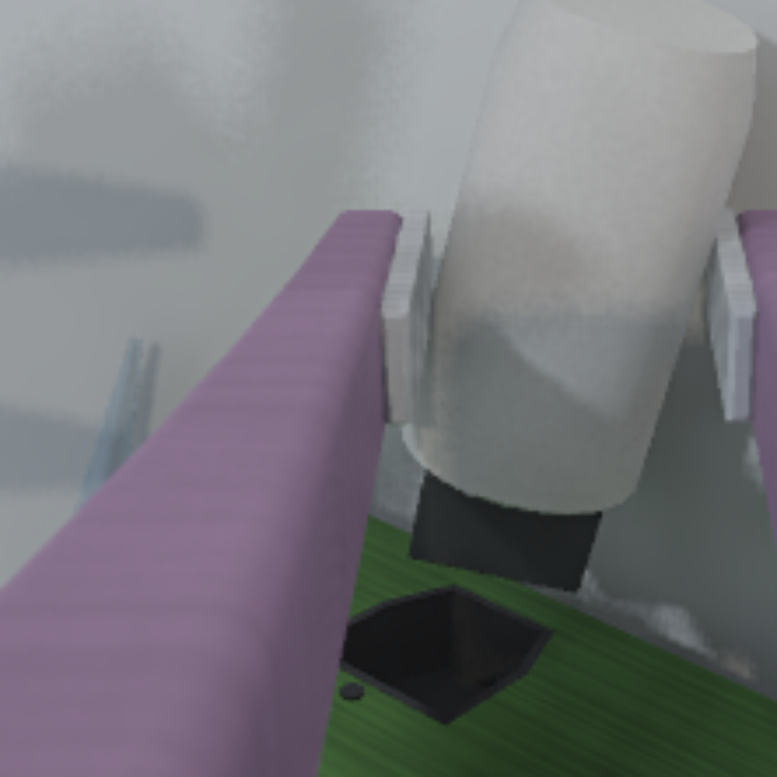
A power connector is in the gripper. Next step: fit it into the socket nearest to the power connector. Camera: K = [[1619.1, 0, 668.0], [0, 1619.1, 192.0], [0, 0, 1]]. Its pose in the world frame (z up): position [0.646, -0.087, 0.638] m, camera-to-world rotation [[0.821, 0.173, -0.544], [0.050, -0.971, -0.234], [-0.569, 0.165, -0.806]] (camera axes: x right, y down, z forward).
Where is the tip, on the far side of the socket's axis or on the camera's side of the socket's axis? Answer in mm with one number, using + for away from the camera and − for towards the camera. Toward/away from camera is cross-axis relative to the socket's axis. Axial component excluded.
2.4
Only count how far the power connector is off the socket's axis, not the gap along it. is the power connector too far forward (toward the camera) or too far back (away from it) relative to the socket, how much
too far back, 2.4 mm
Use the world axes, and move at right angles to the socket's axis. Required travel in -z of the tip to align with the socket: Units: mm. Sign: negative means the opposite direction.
-4.6
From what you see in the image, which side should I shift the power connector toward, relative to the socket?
The left
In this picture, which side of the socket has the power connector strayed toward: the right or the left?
It has strayed toward the right.
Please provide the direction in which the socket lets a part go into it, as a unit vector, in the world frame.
[-0.05, -1.00, 0.00]
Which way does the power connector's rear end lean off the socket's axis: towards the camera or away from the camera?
towards
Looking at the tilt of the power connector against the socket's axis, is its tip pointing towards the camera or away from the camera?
away
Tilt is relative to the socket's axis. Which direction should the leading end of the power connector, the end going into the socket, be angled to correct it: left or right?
right
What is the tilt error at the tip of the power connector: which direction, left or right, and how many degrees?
Left, 10°
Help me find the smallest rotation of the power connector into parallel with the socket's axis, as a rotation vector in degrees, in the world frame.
[1, 0, 12]
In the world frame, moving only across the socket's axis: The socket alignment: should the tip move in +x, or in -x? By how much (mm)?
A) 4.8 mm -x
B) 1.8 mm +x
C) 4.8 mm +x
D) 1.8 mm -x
D
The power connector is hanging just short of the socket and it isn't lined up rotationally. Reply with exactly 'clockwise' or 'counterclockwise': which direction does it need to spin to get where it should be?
clockwise
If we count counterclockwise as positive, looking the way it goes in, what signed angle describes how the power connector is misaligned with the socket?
38°
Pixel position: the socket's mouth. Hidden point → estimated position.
(439, 644)
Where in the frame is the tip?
(497, 528)
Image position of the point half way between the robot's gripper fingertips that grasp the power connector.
(570, 258)
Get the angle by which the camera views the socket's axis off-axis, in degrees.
59 deg
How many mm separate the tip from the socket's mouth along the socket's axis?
10.1 mm
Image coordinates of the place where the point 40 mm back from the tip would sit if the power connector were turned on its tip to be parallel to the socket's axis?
(530, 77)
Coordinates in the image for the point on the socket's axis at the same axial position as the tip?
(445, 539)
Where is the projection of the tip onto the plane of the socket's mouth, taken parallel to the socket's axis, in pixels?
(490, 631)
